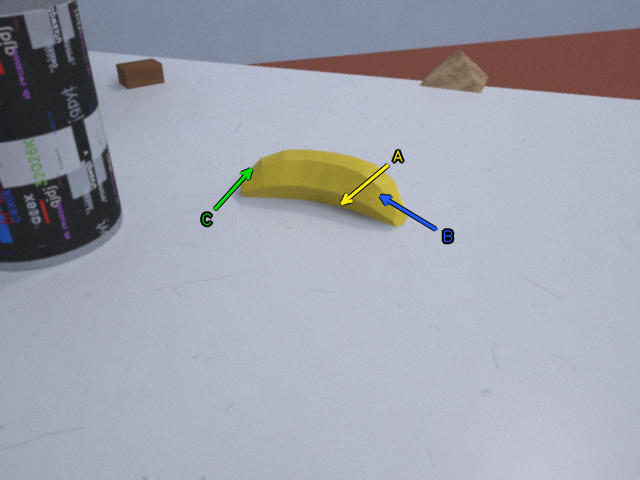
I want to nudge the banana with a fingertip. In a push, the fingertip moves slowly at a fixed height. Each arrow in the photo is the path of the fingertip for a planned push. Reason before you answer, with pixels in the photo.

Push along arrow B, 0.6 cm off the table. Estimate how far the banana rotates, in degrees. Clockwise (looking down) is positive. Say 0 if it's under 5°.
Center of mass: (325, 181)
Path: (435, 229) to (381, 196)
Looking along the push, its line passes 2.0 cm right of the center of mass.
Pushing on the right turns it counterclockwise.
Answer: -15
